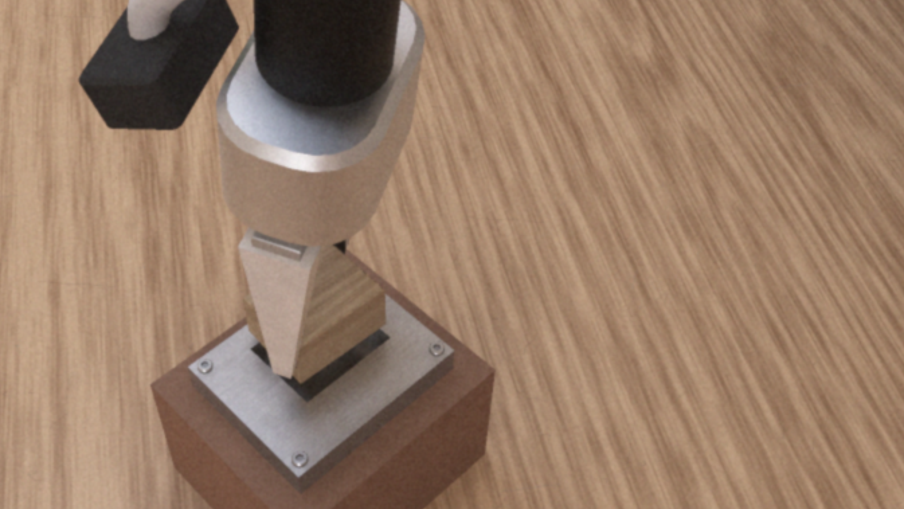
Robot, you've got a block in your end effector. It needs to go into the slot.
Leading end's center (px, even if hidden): (317, 328)
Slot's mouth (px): (320, 343)
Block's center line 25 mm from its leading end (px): (313, 293)
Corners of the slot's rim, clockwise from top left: (249, 348), (332, 288), (390, 337), (307, 402)
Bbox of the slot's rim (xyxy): [249, 288, 390, 402]
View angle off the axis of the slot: 36°
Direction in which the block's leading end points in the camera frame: [0.04, 0.67, 0.74]
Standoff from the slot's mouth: 4.8 mm
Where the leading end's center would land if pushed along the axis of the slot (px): (318, 334)
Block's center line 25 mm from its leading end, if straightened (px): (314, 293)
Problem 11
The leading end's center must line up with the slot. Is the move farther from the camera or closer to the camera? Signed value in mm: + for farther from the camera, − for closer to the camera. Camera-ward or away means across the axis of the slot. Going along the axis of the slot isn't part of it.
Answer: -4.8
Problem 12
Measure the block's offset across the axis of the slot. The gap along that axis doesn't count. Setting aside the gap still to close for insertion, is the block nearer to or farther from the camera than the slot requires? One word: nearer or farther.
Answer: farther
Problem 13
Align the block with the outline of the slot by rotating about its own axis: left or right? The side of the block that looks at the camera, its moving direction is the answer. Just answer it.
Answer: Right
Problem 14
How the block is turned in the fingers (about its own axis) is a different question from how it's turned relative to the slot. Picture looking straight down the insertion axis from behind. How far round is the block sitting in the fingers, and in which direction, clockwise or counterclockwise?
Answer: 31° clockwise
